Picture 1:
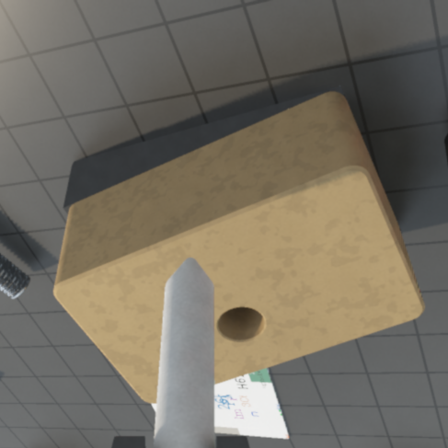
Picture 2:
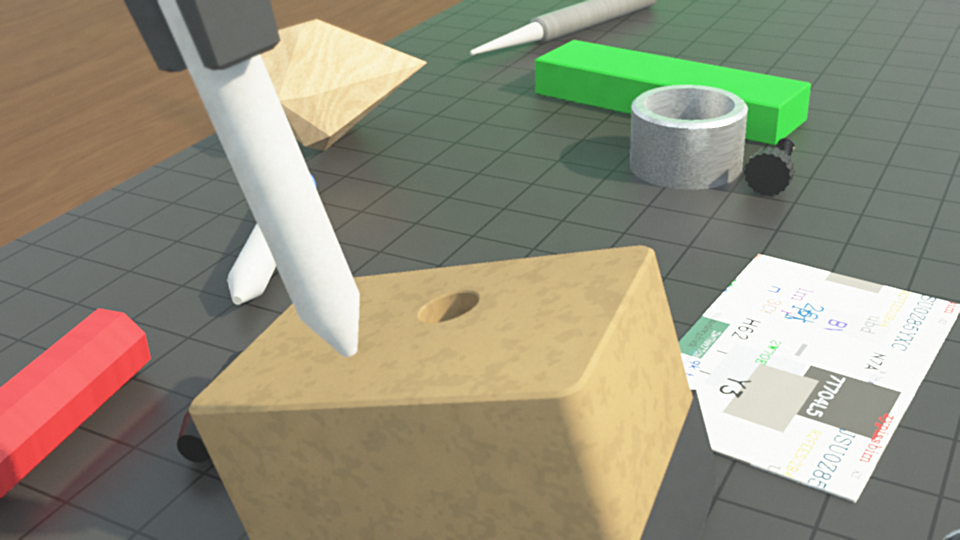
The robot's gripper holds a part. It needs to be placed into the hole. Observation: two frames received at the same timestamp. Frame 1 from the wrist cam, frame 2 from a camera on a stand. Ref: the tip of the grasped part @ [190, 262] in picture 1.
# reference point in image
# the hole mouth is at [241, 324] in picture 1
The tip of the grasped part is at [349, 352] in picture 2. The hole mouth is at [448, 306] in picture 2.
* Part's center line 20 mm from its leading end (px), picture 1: [188, 325]
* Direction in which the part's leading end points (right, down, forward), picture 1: [0.03, -0.64, 0.77]
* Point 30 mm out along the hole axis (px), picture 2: [397, 159]
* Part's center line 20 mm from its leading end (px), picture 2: [303, 246]
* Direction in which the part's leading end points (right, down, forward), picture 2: [0.31, 0.86, 0.42]
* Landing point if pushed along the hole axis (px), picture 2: [368, 398]
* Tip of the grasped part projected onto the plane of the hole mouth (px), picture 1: [190, 236]

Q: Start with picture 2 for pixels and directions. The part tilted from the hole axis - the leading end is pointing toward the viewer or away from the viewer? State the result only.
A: Away

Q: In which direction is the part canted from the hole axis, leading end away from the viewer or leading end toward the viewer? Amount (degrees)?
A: Away, 2°

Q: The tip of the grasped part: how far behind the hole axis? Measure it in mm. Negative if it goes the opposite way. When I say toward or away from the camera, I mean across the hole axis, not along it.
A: -24.3

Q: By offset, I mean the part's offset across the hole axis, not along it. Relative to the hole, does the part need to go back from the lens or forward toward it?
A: Back from the lens, 24.3 mm.

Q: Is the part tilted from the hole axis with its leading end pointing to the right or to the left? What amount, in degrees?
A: Right, 1°

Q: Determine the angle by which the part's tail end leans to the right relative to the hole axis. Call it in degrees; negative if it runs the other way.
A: -1
